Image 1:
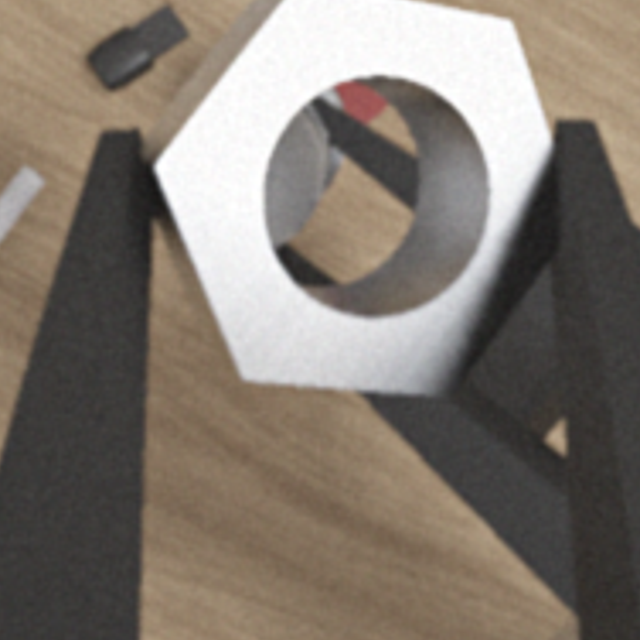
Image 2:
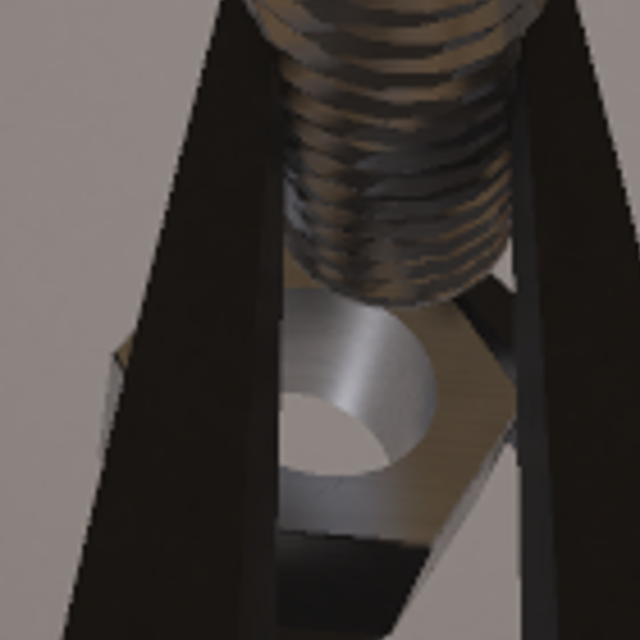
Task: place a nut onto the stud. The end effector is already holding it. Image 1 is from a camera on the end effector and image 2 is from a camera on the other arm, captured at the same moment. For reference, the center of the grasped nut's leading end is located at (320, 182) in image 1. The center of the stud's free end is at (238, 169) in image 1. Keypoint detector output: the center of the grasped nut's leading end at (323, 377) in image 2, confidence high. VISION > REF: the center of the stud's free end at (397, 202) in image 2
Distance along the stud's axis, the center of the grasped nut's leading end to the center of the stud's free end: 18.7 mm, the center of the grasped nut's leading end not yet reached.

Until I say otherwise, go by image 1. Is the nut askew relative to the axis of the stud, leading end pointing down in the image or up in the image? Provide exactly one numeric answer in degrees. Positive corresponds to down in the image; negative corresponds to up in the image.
1
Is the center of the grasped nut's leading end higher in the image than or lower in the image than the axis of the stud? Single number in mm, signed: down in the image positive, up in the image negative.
-0.5
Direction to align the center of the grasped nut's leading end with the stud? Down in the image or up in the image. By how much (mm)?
down, 0.5 mm
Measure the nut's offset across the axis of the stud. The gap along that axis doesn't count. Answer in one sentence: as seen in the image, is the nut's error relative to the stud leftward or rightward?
Its error is rightward.
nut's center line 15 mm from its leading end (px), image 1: (372, 194)
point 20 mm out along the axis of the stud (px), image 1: (219, 189)
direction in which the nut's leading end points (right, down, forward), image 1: [-0.31, -0.09, 0.94]
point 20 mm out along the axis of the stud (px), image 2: (397, 311)
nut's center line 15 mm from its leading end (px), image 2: (295, 468)
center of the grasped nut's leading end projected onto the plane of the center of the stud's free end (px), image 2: (313, 282)
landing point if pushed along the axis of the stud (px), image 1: (324, 164)
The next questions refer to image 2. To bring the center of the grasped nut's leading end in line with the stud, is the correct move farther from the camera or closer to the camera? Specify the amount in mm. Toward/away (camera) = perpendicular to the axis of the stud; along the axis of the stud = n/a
farther, 6.7 mm
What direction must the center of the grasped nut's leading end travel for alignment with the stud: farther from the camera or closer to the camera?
farther
